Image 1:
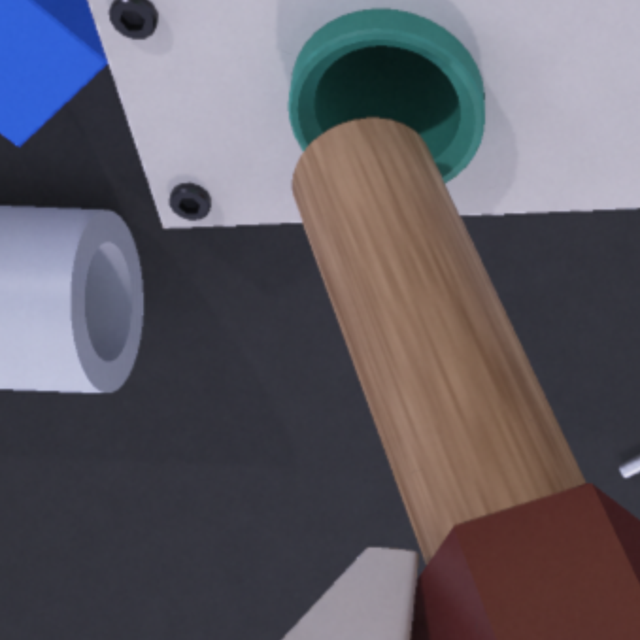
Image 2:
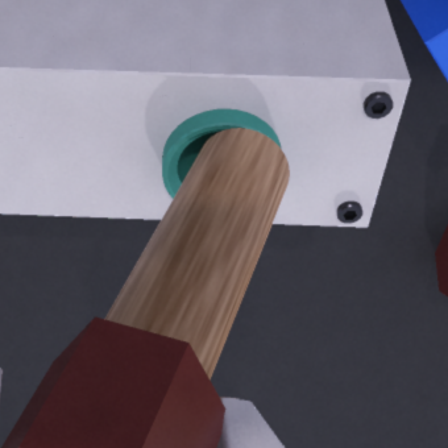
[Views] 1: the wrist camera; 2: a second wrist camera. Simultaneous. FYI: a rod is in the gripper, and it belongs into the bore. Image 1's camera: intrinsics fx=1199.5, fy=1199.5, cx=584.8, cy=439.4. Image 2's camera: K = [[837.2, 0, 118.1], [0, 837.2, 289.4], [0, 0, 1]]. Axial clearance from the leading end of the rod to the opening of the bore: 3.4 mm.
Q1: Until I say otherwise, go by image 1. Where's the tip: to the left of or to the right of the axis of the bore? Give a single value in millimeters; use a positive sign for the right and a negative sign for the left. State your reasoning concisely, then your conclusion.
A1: Tip at x=359, y=168, bore at x=387, y=119
Gap along the axis ≈ 3.4 mm
Pushed straight in, it lands at x=360, y=153
Its miss has a component of 23.8 px to the left
Scale that way ≈ 7.47 px/mm
Offset = 23.8 / 7.47 = 3.2 mm
Final answer: -3.2
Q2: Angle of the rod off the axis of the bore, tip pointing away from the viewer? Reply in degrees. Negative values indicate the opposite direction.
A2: -2
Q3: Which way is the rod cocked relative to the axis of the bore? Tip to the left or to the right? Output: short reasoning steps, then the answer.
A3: Tip at x=359, y=168
50 mm back along its center line: x=475, y=447
If it were straight, that would be at x=333, y=444
The difference has a component of 142.2 px to the right
At about 9.08 px/mm, that's 142.2 / 9.08 = 15.7 mm
Its back end leans asin(15.7 / 50) = 18° that way, so its tip points to the left
Final answer: left
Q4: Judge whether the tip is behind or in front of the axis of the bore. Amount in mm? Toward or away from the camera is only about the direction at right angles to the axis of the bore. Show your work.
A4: Image 1: tip at x=359, y=168, bore at x=387, y=119
Image 2: tip at x=245, y=164, bore at x=222, y=173
Let g be the gap along the axis, d the offset away from image 1's camera, and s the offset to the right in image 1
s ≈ -3.2 mm
In image 1 it looks 6.9 mm out along the axis: 0.56 g + 0.83 d + 0.01 s = 6.9
In image 2 it looks -1.6 mm out along the axis: 0.63 g - 0.74 d - 0.25 s = -1.6
Solving: g = 3.3 mm, d = 6.1 mm
Final answer: behind, 6.1 mm
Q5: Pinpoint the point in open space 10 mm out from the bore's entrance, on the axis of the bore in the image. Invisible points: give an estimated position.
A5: x=384, y=163
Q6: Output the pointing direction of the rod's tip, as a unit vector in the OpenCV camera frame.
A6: [-0.37, -0.76, 0.54]
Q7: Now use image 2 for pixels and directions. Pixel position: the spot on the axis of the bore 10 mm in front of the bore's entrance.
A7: x=223, y=204
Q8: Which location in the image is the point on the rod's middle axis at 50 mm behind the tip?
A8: x=172, y=316
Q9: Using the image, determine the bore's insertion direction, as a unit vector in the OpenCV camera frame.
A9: [0.06, -0.73, 0.69]
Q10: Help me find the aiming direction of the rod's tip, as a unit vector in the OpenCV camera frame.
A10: [0.35, -0.62, 0.70]
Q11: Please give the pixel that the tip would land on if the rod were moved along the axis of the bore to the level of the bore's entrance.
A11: x=245, y=154
